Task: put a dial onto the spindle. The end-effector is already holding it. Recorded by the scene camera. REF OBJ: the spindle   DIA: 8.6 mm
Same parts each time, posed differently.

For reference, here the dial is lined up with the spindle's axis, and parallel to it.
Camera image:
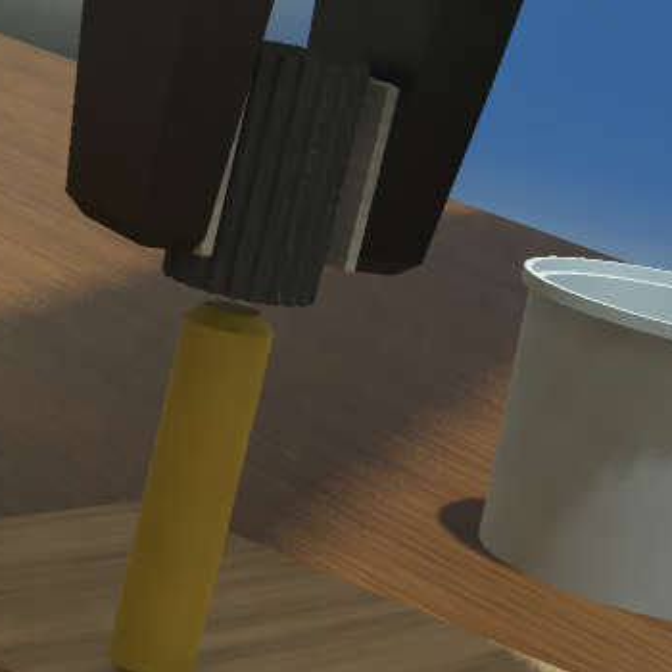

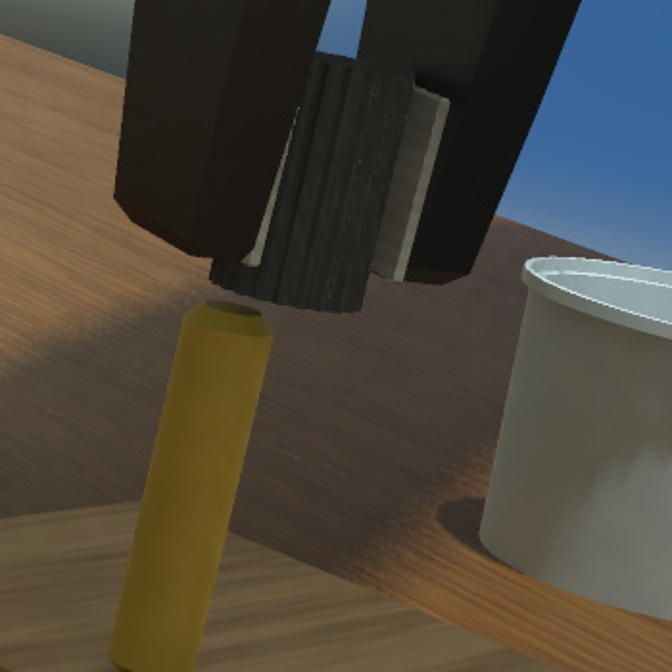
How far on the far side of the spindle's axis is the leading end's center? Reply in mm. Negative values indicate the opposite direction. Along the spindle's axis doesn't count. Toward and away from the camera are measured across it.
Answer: 2.2
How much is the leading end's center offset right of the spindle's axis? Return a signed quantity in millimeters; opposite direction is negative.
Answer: 4.4
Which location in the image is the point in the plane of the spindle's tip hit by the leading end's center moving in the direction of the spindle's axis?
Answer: (279, 314)

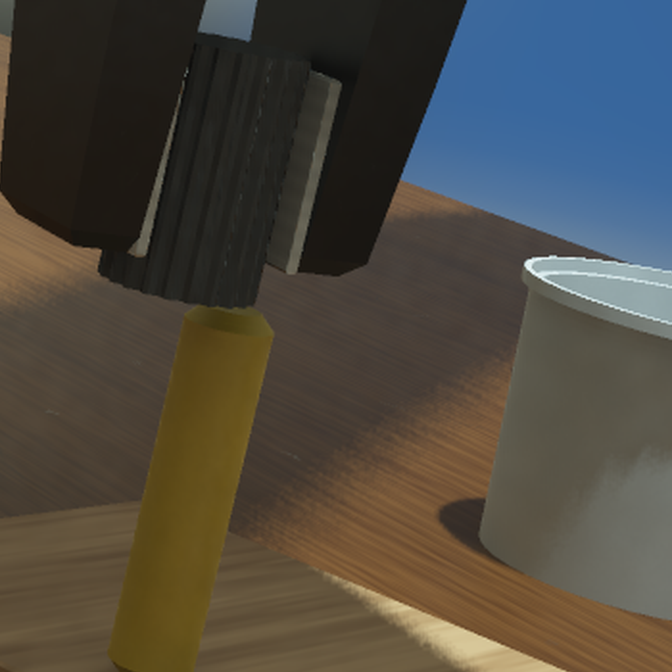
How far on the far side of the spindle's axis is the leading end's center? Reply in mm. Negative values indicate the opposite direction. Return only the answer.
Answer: -9.0
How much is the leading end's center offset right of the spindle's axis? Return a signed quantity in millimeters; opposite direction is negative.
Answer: -5.5
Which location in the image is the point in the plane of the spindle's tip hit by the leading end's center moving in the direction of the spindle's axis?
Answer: (170, 312)

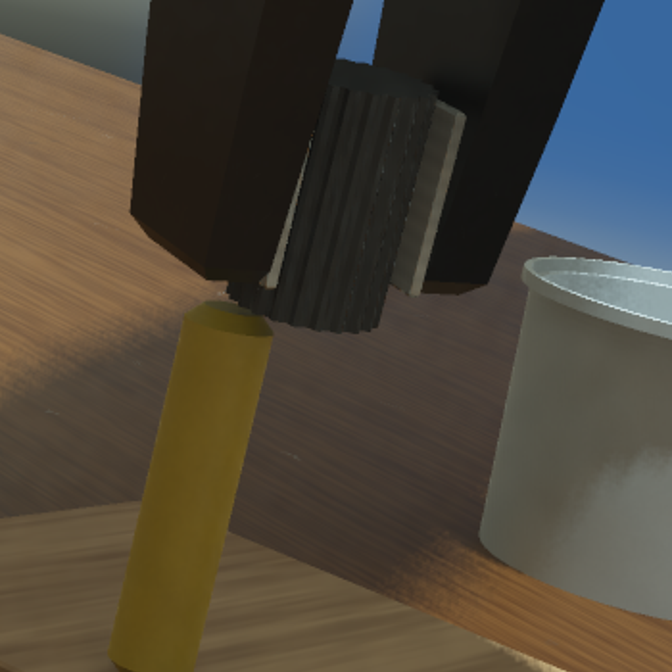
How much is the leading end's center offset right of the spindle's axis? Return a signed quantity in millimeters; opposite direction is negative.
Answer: 6.3
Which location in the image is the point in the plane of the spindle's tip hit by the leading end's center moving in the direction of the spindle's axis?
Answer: (299, 320)

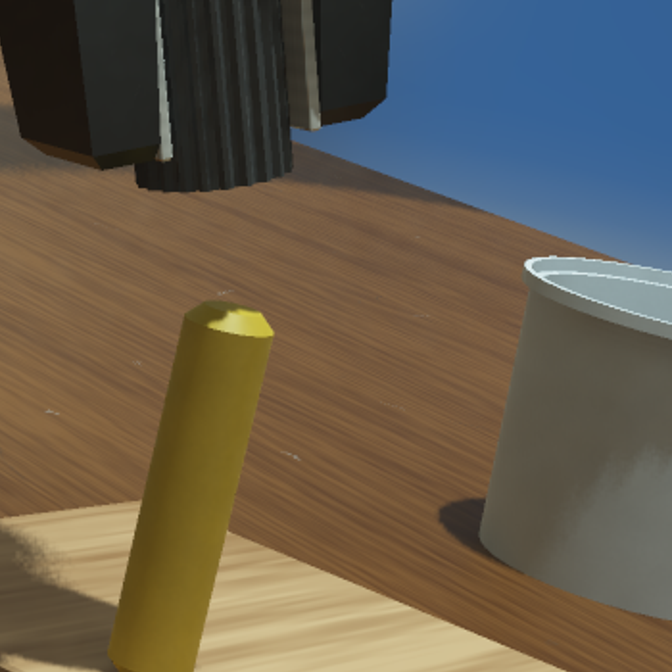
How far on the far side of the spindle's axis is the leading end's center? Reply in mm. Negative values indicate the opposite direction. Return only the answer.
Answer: 1.0
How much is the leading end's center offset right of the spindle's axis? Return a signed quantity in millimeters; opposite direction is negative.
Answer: -4.4
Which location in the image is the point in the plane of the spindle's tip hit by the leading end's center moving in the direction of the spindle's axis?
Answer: (186, 296)

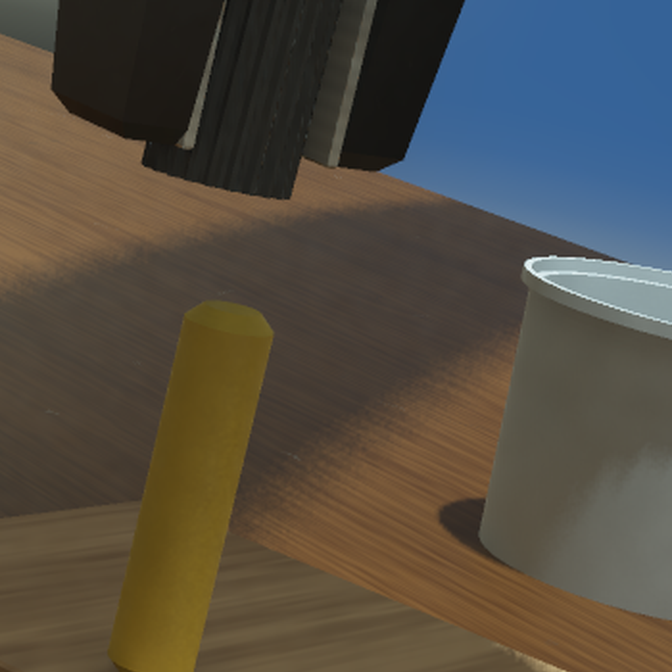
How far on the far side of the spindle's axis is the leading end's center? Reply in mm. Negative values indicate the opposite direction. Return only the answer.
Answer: 6.3
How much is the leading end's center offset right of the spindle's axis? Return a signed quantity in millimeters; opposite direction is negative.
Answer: -4.3
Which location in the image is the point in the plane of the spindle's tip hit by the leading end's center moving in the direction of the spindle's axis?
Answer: (191, 287)

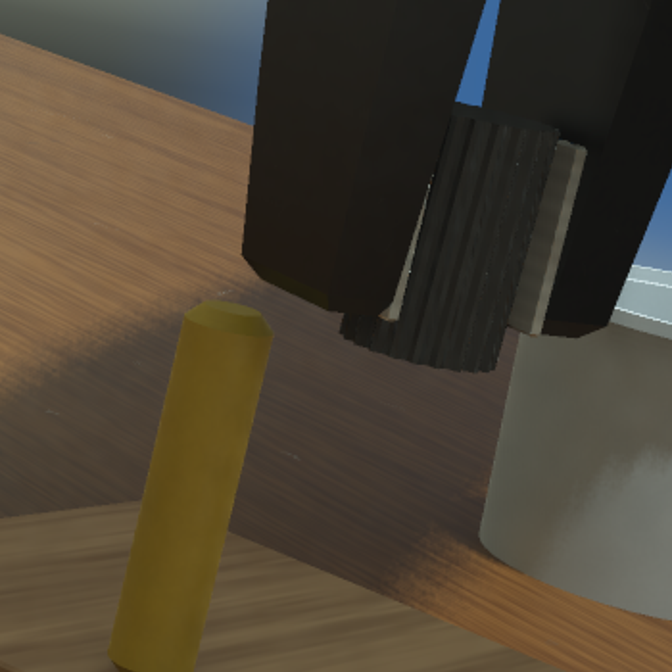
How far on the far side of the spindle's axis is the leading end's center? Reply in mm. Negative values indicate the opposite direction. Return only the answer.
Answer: -1.5
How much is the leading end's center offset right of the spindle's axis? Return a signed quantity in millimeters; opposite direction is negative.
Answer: 17.4
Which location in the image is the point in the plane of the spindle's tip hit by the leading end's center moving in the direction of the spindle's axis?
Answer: (416, 352)

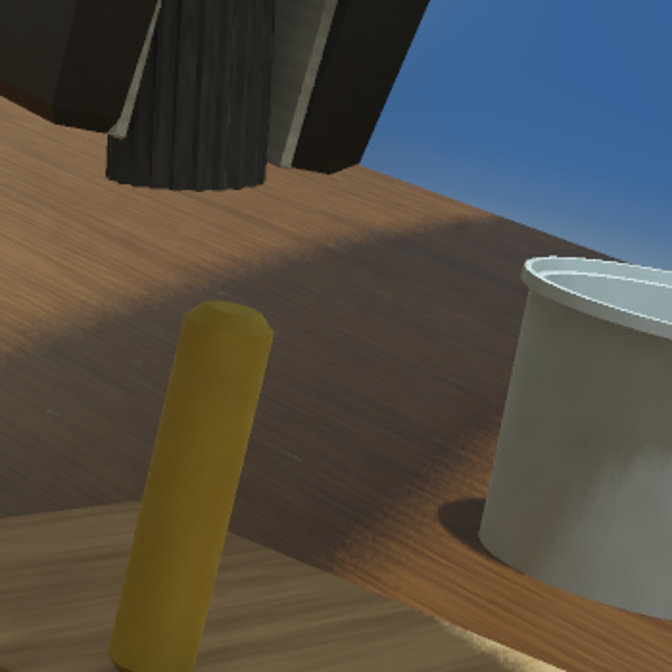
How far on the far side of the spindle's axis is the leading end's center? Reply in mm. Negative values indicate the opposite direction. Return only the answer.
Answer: -3.0
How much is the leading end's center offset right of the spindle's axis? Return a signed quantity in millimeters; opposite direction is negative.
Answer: -7.0
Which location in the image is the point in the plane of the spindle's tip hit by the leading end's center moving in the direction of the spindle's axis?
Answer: (158, 298)
